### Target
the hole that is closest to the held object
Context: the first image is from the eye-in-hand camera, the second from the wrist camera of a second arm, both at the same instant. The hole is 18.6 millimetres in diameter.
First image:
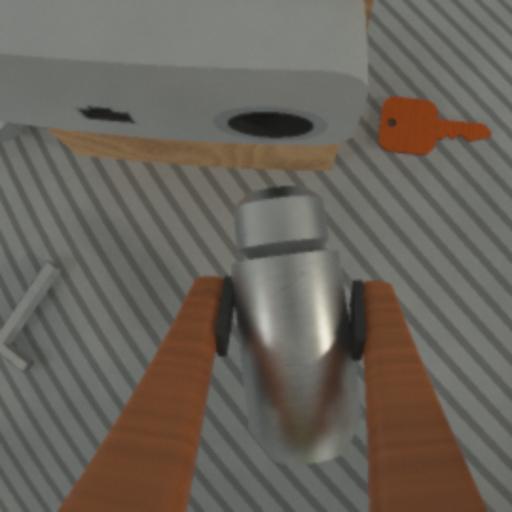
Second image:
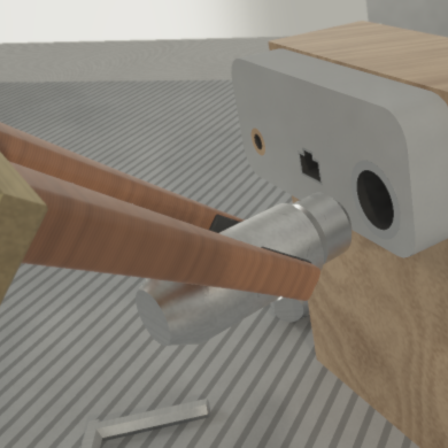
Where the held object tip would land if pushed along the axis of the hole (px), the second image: [378, 202]
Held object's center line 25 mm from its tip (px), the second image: [262, 258]
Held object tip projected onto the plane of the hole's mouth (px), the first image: [279, 125]
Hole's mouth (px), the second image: [374, 200]
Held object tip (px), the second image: [335, 219]
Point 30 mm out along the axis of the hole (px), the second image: [283, 236]
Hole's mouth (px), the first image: [270, 125]
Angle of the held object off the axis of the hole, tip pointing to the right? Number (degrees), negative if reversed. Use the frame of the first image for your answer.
-10
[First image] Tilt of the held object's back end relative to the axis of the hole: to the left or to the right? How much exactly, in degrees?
Right, 10°
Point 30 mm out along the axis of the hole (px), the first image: [262, 265]
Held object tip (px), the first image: [276, 192]
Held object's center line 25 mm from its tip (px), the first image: [291, 311]
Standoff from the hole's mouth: 14.7 mm
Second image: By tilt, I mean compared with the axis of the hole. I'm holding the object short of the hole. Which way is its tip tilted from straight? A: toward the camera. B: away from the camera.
B
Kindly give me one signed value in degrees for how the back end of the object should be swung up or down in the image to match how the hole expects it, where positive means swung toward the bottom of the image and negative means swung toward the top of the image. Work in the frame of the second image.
-5°
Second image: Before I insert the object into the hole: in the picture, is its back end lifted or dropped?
Dropped
